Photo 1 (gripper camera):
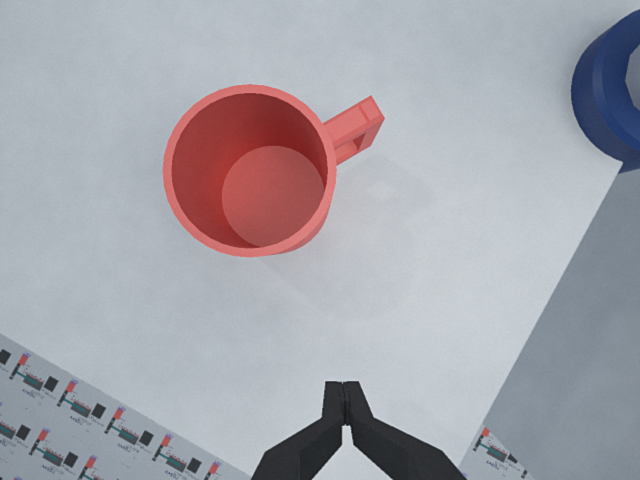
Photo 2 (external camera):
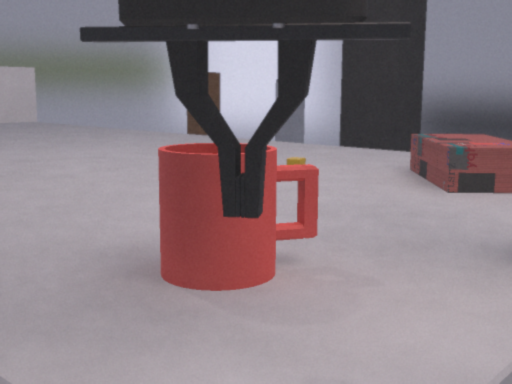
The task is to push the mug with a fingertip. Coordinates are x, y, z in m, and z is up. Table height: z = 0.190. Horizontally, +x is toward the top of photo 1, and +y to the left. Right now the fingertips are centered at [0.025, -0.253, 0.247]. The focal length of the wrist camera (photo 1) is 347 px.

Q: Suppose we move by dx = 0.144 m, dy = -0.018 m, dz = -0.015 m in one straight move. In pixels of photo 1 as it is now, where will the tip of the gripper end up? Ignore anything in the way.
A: [375, 89]

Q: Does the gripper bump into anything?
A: Yes

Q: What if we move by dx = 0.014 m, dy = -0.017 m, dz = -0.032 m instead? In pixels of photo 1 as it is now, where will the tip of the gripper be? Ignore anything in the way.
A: [370, 341]

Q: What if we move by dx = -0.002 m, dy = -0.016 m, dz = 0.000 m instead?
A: [378, 398]
